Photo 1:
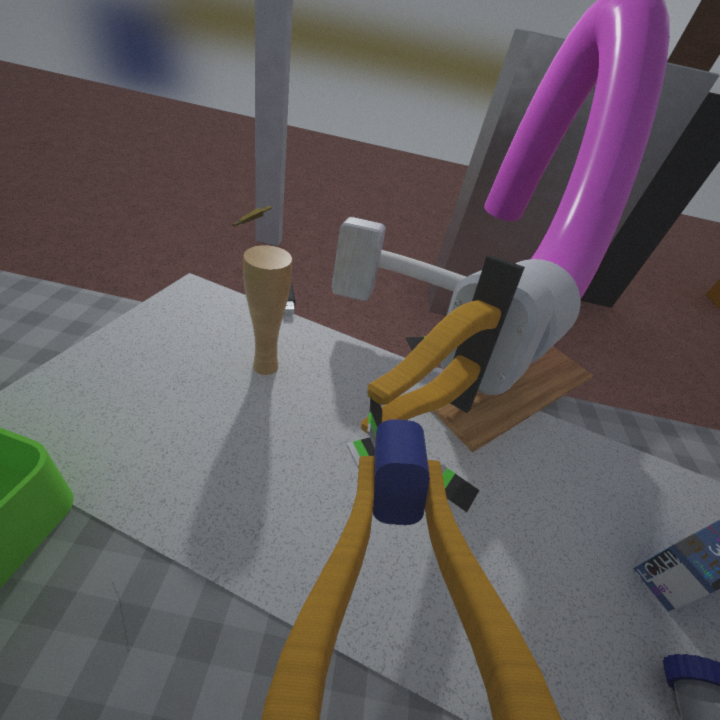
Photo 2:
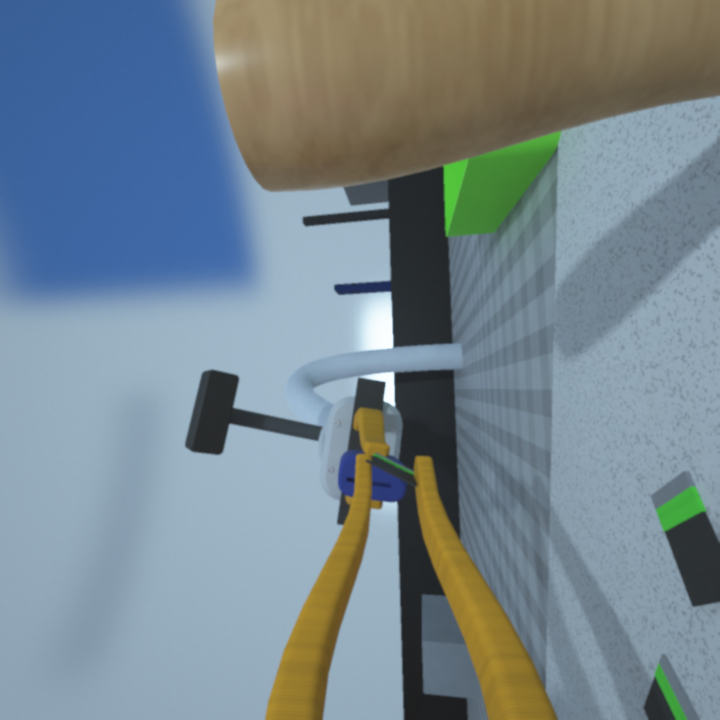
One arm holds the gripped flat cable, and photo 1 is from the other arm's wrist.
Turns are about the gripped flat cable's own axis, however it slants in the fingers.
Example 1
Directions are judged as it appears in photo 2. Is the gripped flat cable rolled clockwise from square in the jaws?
yes

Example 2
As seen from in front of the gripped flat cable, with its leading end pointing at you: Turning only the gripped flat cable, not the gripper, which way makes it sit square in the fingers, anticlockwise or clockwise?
clockwise

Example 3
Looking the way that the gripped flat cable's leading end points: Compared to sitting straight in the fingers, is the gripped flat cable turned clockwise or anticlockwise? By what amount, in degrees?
23° clockwise

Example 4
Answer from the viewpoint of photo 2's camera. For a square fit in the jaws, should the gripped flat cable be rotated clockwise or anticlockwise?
anticlockwise
